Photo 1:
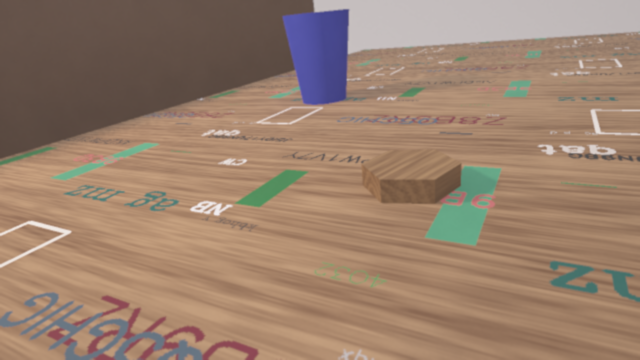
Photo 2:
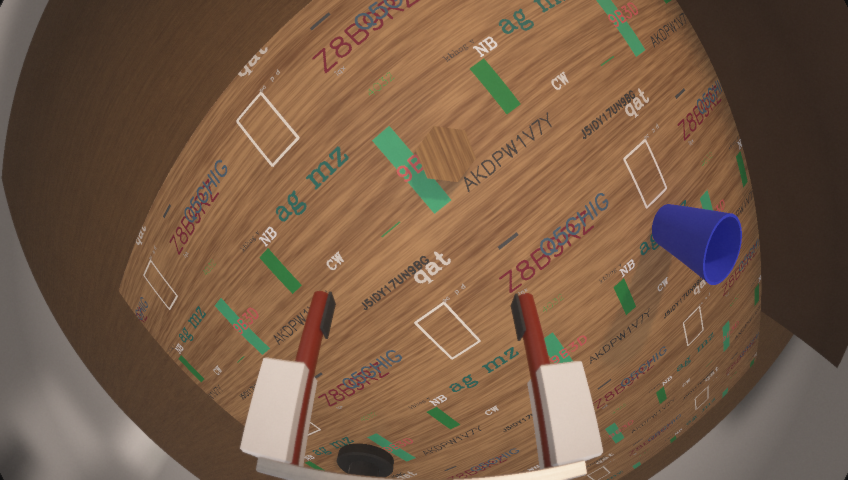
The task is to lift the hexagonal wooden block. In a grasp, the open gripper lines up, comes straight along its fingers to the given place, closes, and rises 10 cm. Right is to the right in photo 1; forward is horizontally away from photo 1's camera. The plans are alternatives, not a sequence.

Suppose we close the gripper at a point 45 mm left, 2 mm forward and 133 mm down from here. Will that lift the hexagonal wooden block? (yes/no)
no

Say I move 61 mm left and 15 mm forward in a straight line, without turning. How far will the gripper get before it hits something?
All the way

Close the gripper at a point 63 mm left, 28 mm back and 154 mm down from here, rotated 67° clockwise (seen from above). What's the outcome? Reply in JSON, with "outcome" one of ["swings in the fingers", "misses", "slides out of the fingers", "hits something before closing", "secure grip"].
{"outcome": "hits something before closing"}
